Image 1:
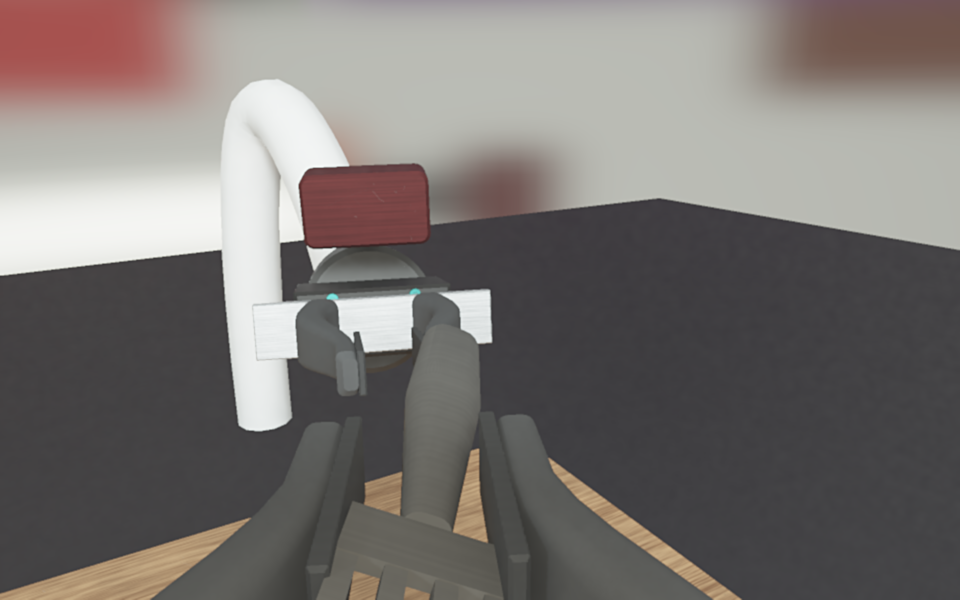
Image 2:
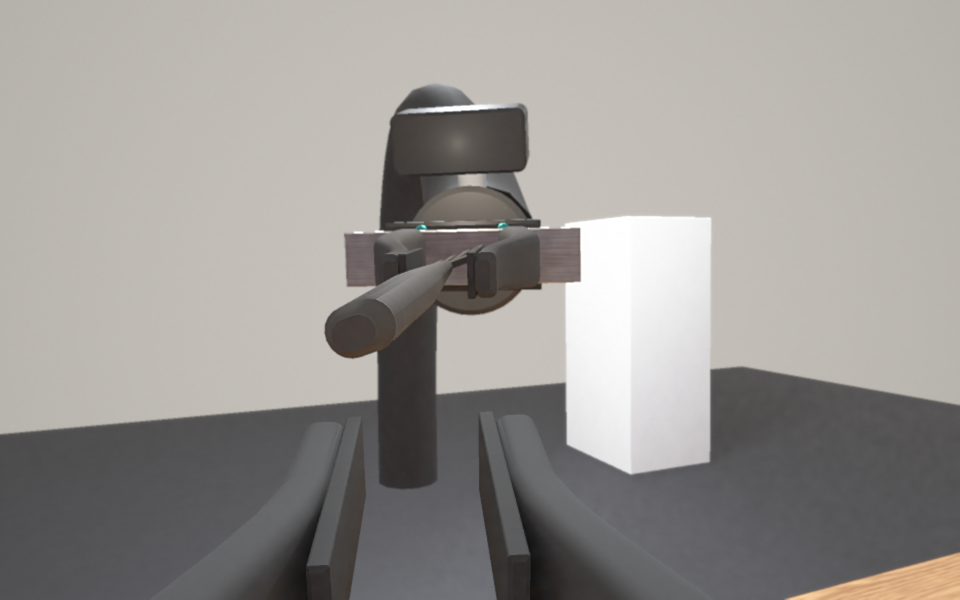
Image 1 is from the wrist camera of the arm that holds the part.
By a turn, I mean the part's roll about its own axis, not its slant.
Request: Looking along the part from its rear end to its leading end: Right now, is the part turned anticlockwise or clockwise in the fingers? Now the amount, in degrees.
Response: 19° clockwise
